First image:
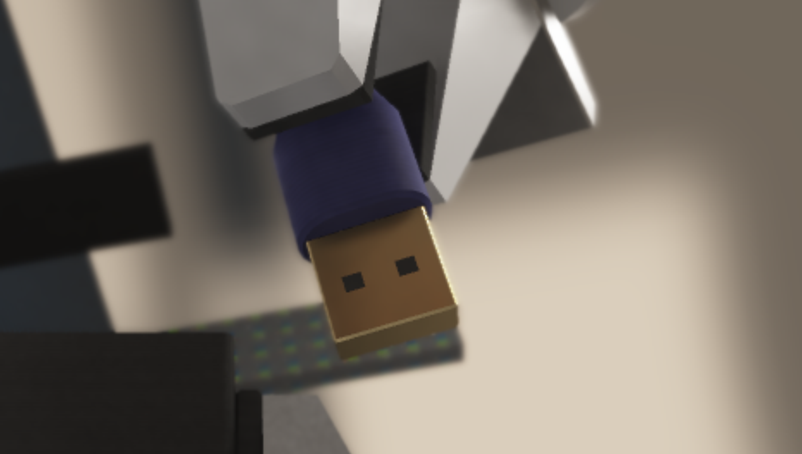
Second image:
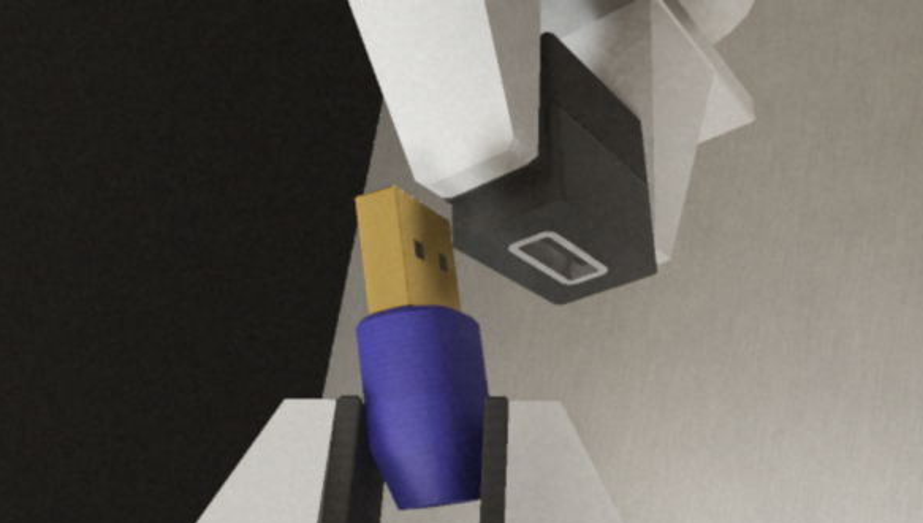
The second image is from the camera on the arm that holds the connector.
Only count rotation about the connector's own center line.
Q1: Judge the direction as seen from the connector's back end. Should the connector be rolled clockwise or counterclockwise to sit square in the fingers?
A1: clockwise
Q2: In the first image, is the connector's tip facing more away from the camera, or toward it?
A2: toward
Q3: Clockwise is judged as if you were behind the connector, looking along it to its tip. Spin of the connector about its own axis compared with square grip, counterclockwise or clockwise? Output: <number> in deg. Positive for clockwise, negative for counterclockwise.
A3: -19
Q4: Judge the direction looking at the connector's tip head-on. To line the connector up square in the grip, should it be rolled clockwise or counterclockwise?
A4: counterclockwise
